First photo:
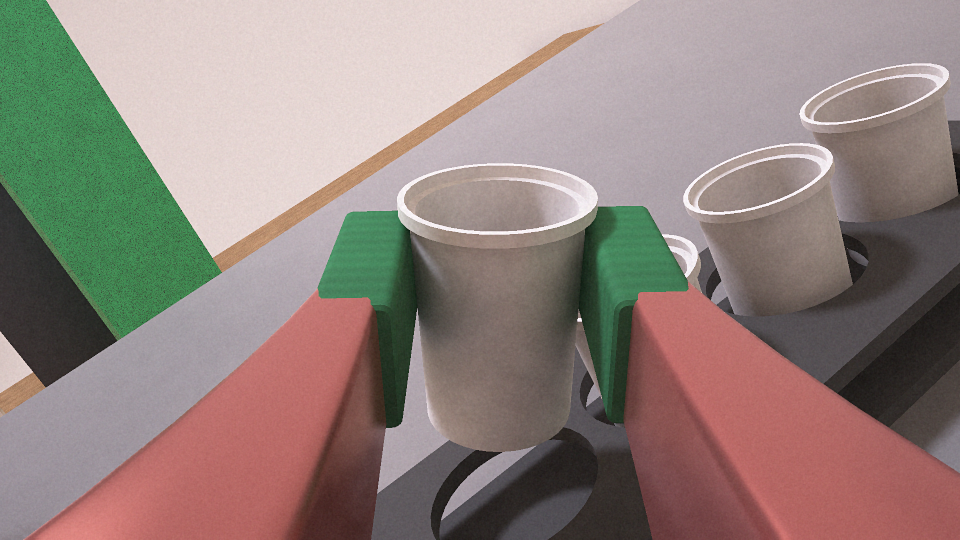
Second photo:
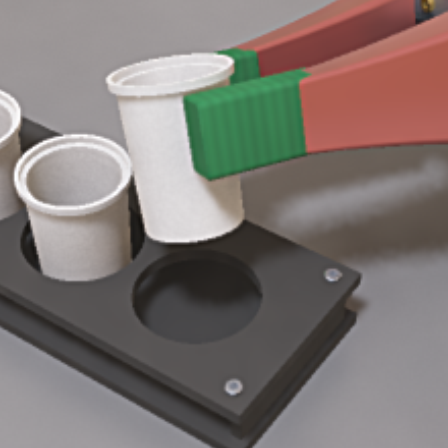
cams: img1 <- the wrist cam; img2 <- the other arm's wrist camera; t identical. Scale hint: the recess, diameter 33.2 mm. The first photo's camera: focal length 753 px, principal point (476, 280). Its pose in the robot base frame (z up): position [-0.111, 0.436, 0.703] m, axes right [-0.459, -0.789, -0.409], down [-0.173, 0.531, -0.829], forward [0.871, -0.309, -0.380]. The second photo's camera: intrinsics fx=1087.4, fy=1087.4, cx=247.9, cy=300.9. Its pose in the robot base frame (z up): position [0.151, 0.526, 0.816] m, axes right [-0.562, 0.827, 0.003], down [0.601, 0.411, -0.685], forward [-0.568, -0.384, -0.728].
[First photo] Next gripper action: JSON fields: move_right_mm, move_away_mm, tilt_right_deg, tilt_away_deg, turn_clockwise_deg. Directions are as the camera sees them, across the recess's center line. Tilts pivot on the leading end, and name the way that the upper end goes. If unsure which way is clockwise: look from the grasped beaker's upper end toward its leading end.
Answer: {"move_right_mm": -4.6, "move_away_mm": 3.8, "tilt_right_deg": -22, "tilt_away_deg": 9, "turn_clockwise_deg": 0}
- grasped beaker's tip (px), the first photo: (498, 405)
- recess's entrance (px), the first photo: (512, 487)
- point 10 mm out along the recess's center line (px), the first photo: (490, 446)
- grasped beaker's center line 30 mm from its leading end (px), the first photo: (497, 244)
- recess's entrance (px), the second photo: (196, 294)
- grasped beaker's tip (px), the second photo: (194, 223)
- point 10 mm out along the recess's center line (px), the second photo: (195, 266)
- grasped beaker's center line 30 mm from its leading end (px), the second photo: (175, 103)
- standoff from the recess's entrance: 19.0 mm
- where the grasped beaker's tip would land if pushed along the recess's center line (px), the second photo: (197, 277)
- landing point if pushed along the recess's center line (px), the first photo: (540, 486)
